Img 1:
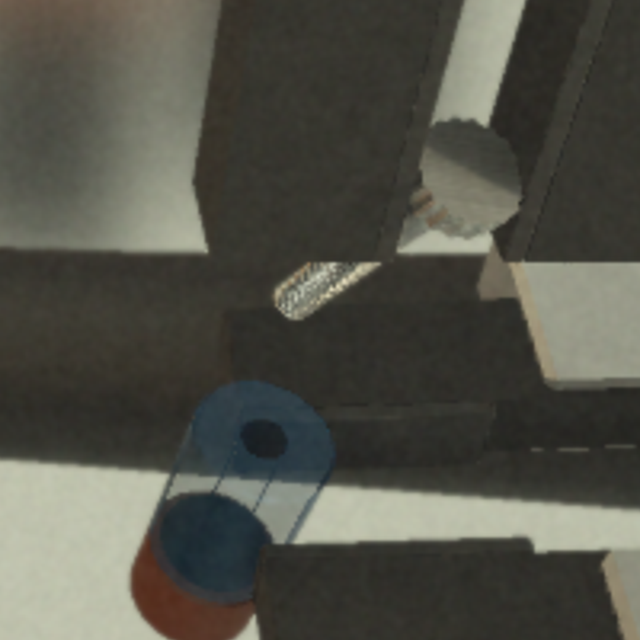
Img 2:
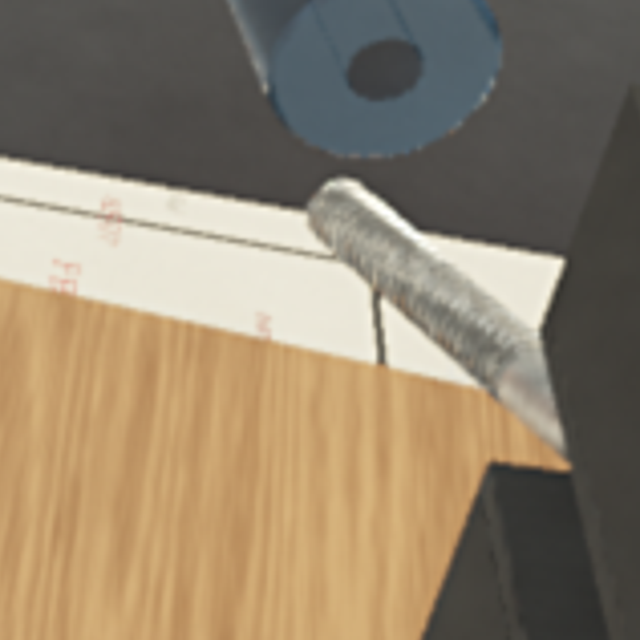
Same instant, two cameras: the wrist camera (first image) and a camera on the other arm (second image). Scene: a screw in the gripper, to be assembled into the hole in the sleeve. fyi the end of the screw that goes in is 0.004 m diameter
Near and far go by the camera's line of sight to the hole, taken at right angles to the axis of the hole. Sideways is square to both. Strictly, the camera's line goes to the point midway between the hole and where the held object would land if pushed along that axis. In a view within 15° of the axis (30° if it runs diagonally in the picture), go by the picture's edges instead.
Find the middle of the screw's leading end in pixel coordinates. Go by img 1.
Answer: [292, 300]
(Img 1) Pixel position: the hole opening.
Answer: [264, 438]
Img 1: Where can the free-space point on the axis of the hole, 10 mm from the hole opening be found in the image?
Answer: [291, 382]
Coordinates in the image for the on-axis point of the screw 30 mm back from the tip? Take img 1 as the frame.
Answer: [460, 179]
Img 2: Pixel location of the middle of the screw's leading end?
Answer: [334, 209]
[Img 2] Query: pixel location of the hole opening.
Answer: [385, 70]
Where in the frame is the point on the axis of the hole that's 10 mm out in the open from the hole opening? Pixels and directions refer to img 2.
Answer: [435, 171]
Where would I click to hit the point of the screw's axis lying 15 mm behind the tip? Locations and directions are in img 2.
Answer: [505, 357]
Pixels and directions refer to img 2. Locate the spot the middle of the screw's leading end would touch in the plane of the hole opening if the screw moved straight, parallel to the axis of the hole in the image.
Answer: [274, 65]
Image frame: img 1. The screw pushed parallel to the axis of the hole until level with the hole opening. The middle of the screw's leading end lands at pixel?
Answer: [255, 380]
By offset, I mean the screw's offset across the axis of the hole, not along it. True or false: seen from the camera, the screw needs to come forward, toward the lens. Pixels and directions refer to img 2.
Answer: False
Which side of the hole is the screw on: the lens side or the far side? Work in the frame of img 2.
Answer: the lens side
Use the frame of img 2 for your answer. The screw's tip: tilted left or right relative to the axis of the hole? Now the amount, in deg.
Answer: Left, 19°
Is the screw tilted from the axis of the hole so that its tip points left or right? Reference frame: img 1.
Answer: Left
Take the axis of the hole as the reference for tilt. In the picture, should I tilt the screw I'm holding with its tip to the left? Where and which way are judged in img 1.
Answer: No
